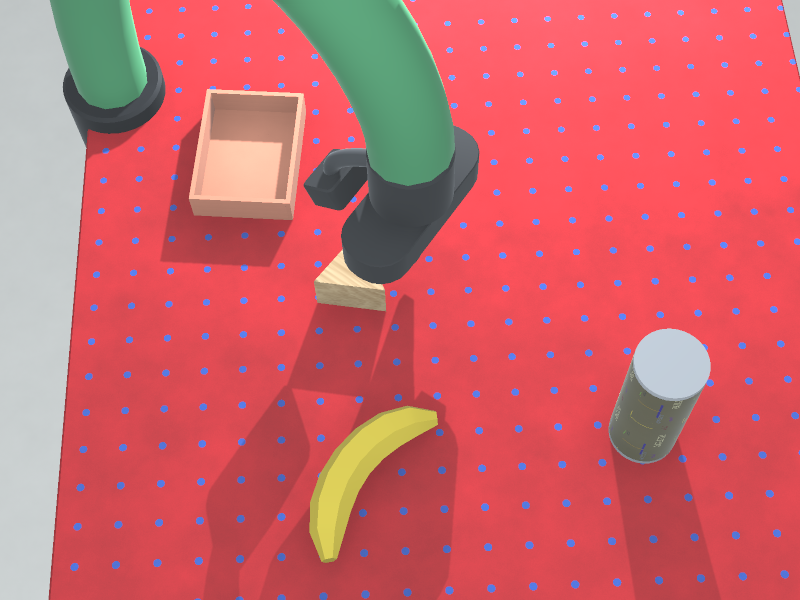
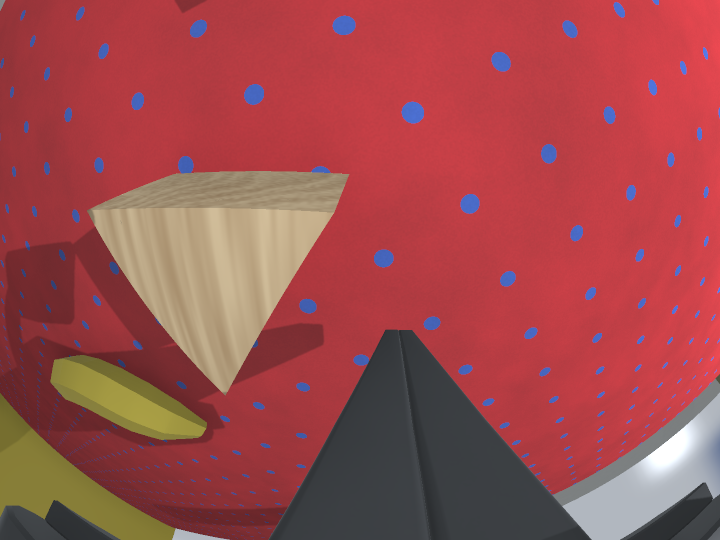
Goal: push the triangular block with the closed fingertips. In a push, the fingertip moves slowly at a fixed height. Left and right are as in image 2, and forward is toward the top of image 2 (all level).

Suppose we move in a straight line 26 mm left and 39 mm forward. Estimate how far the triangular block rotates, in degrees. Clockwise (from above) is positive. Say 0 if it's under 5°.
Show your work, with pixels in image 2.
The push goes from (397, 340) to (295, 209).
In image 2, it goes mostly up.
The center of mass is at (229, 250). Projected to the push's height, it's at (233, 246).
The push's line passes right of the center of mass.
Pushing up, right of the center of mass, turns it counterclockwise.
Answer: -36
